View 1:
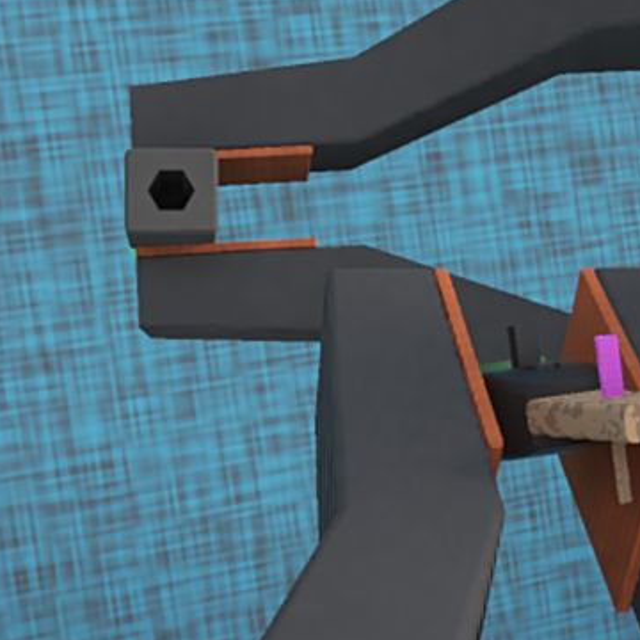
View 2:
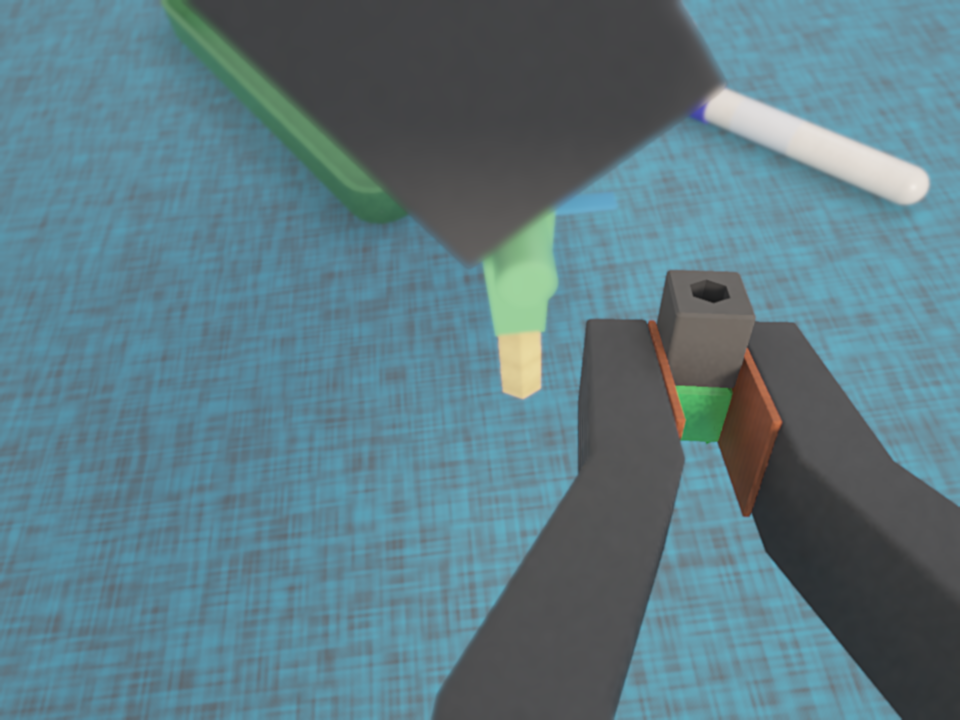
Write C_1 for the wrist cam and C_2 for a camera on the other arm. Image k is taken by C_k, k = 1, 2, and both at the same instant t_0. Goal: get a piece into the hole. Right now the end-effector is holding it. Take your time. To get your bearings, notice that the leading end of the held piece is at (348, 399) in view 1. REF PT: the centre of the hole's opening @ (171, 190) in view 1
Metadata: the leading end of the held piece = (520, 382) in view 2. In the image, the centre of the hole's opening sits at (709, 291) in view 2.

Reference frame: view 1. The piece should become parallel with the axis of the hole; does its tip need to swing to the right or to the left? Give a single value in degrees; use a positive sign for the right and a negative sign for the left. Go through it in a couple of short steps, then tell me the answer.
Tip at (348, 399)
50 mm back along its center line: (569, 412)
If it were straight, that would be at (439, 376)
The difference has a component of 131.7 px to the right
At about 13.7 px/mm, that's 131.7 / 13.7 = 9.6 mm
Its back end leans asin(9.6 / 50) = 11° that way, so its tip points to the left
Answer: +11

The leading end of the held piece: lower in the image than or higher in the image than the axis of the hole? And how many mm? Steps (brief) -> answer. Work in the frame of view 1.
Tip at (348, 399), hole at (171, 190)
Gap along the axis ≈ 0.6 mm
Pushed straight in, it lands at (347, 399)
Its miss has a component of 208.6 px toward the bottom of the picture
Scale that way ≈ 8.77 px/mm
Offset = 208.6 / 8.77 = 23.8 mm
Answer: lower, 23.8 mm

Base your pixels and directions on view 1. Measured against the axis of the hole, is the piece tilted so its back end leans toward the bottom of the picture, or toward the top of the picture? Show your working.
Tip at (348, 399)
50 mm back along its center line: (569, 412)
If it were straight, that would be at (439, 376)
The difference has a component of 35.4 px toward the bottom of the picture
At about 13.76 px/mm, that's 35.4 / 13.76 = 2.6 mm
Its back end leans asin(2.6 / 50) = 3° that way, so its tip points toward the top of the picture
Answer: down

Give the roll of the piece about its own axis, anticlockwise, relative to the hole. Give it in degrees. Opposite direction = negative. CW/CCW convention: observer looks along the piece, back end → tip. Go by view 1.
+7
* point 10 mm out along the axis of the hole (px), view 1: (170, 171)
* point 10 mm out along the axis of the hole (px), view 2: (726, 222)
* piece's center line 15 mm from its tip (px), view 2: (516, 285)
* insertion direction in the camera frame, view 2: [0.01, 0.76, 0.65]
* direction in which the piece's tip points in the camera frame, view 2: [0.07, 0.62, 0.78]
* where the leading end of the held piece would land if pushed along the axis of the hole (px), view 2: (520, 385)
